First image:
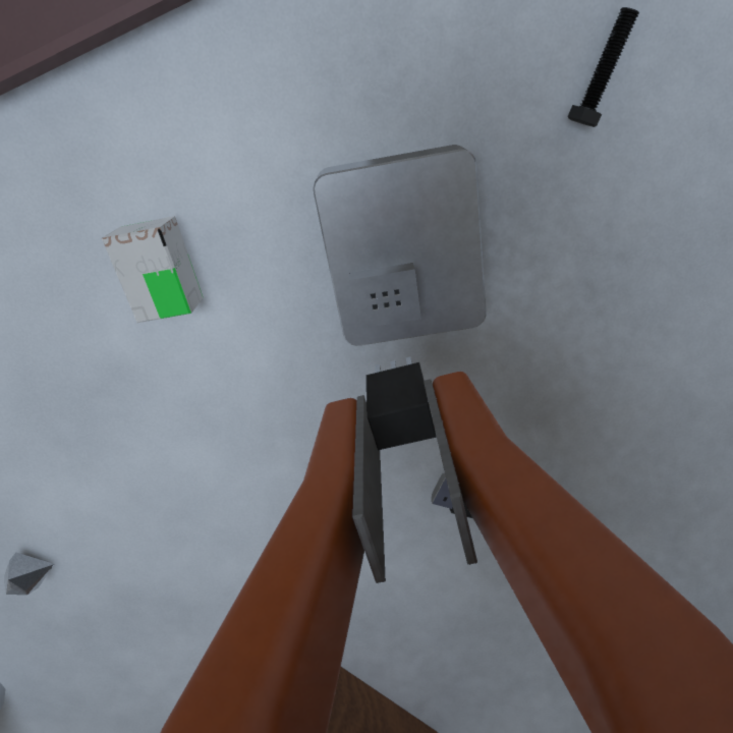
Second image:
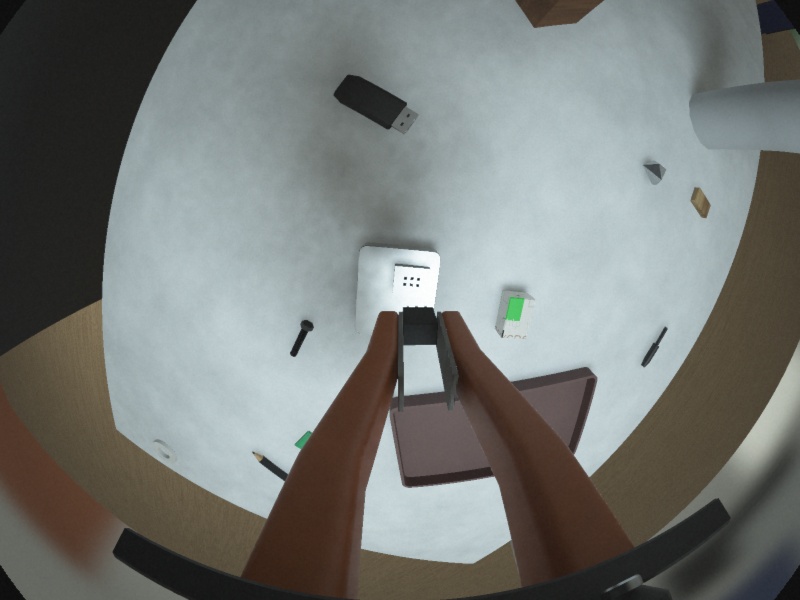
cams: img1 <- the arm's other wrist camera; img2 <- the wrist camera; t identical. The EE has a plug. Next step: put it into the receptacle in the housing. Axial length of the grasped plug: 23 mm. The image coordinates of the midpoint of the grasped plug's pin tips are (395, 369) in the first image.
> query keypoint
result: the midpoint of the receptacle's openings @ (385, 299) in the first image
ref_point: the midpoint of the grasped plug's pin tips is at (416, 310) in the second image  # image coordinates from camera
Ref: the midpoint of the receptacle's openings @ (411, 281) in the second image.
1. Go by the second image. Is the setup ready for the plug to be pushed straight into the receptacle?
Not yet. Roll the plug 6 deg clockwise, as seen from its back end. Then push it straight in.

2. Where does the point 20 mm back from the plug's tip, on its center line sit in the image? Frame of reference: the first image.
(401, 420)

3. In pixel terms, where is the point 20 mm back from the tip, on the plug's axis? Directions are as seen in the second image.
(419, 331)

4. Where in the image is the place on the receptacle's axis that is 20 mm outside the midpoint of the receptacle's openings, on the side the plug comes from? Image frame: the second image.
(413, 293)

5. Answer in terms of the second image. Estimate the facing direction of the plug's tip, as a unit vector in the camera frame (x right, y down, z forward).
[-0.01, -0.32, 0.95]

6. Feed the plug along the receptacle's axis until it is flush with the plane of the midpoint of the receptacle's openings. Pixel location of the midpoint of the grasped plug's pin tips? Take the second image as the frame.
(411, 282)

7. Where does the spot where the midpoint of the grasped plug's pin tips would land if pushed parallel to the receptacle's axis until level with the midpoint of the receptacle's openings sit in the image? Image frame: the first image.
(386, 299)

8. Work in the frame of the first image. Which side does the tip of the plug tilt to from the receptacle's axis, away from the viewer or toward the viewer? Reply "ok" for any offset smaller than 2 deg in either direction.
ok
